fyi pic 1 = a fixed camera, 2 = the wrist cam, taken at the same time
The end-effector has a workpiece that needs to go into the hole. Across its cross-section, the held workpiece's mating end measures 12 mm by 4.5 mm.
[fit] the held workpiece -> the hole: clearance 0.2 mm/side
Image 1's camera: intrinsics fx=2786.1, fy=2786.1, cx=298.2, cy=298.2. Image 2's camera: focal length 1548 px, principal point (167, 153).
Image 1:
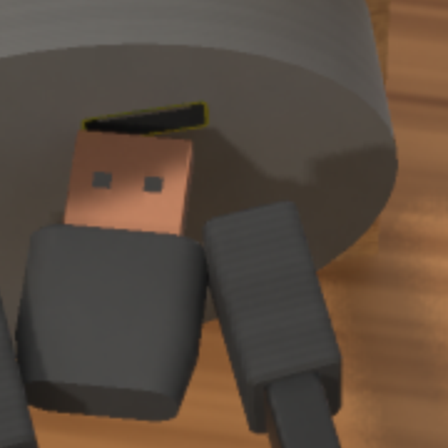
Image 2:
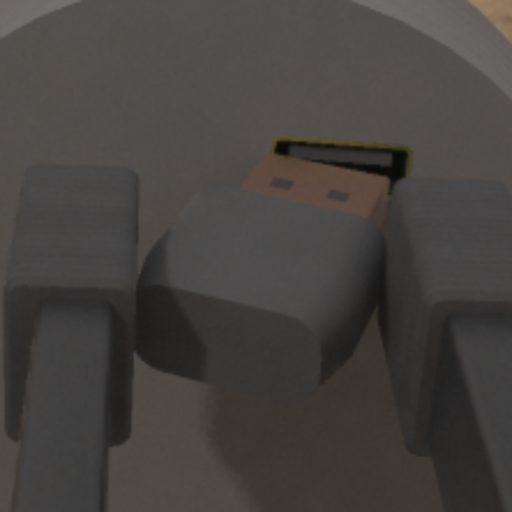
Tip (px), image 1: (136, 143)
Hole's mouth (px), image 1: (145, 122)
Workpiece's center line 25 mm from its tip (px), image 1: (104, 364)
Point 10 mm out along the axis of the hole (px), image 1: (159, 208)
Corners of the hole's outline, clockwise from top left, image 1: (84, 120), (203, 102), (205, 124), (87, 142)
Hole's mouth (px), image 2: (339, 167)
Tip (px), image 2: (325, 185)
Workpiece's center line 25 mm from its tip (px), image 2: (239, 318)
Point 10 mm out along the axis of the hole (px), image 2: (339, 220)
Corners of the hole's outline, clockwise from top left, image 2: (275, 139), (408, 149), (402, 196), (271, 185)
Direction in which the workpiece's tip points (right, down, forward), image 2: [0.36, -0.41, 0.84]
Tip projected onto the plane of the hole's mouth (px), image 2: (325, 176)
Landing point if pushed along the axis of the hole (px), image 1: (133, 129)
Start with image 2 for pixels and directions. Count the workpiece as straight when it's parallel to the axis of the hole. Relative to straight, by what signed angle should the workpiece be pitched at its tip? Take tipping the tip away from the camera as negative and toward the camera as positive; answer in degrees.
+2°
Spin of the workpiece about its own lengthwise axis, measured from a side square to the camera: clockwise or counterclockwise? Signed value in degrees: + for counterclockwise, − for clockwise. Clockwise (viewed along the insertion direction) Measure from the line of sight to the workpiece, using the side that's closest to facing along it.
24
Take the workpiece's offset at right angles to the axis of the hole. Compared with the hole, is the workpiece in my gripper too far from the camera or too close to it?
It's too far from the camera.
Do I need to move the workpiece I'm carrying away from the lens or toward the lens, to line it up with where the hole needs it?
I need to move it toward the lens.
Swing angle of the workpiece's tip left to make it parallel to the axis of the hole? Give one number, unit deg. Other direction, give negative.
15
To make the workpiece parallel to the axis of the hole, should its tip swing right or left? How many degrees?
Left, 15 deg
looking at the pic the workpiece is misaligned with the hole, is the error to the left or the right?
to the left
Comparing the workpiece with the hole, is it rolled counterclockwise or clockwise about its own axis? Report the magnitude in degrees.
0 deg
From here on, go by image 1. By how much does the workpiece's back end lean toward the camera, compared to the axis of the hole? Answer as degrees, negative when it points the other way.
1
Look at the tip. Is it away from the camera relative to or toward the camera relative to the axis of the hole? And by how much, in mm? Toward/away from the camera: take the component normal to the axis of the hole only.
Away, 1.0 mm
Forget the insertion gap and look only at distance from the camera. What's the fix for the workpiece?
Move it toward the camera.
